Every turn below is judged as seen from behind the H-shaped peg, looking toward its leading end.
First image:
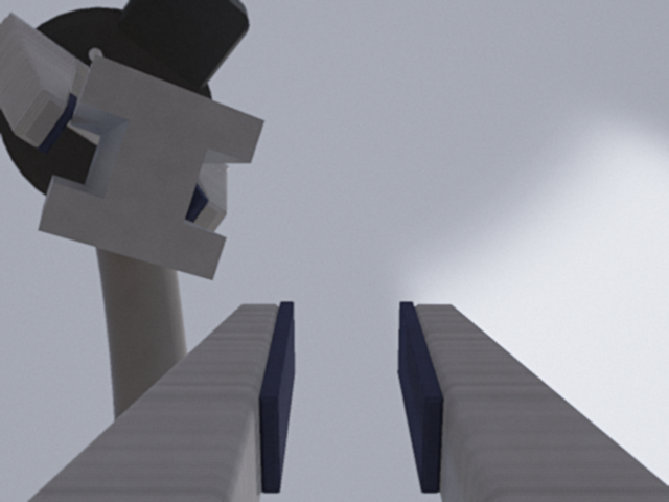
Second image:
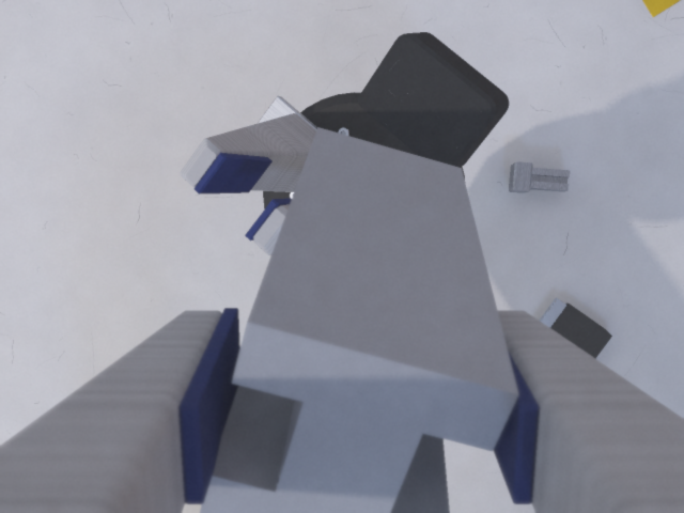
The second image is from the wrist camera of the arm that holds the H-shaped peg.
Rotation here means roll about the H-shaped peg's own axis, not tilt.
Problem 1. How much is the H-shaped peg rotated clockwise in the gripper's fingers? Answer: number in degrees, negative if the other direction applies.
15
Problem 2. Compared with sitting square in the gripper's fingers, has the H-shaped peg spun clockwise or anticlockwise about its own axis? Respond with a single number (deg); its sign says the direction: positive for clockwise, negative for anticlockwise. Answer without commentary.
15
